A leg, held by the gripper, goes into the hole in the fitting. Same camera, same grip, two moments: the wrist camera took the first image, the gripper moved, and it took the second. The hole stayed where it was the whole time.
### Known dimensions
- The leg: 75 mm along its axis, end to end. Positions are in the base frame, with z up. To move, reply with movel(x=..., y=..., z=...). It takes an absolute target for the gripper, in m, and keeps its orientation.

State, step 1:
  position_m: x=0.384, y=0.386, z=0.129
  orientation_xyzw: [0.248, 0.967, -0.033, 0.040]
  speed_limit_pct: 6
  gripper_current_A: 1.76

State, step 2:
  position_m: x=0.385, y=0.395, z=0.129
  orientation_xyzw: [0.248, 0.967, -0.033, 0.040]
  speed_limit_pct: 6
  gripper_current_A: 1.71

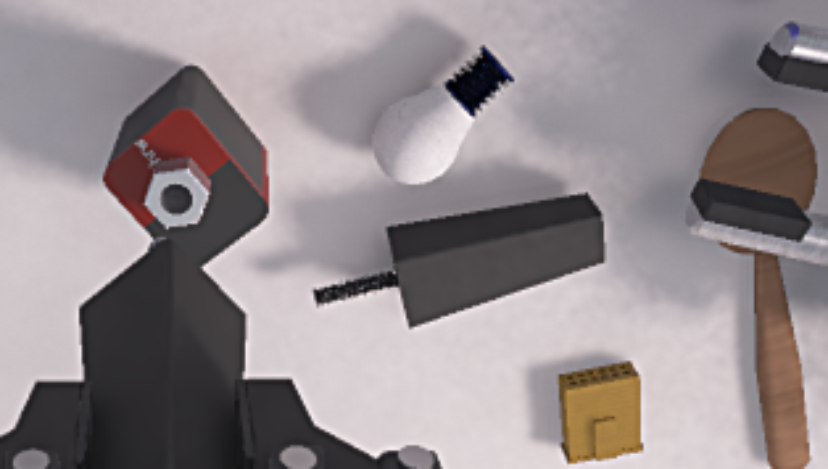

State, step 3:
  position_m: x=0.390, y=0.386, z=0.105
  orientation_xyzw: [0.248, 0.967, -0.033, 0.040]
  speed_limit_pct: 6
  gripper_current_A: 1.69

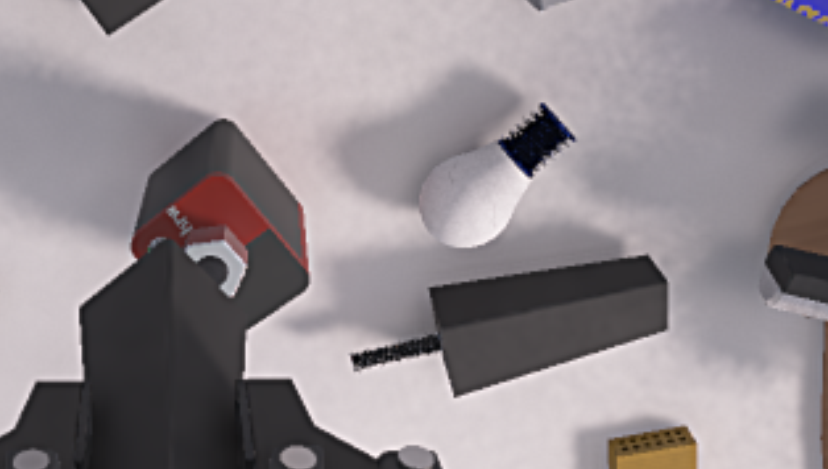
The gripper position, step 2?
x=0.385, y=0.395, z=0.129
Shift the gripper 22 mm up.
movel(x=0.390, y=0.386, z=0.127)
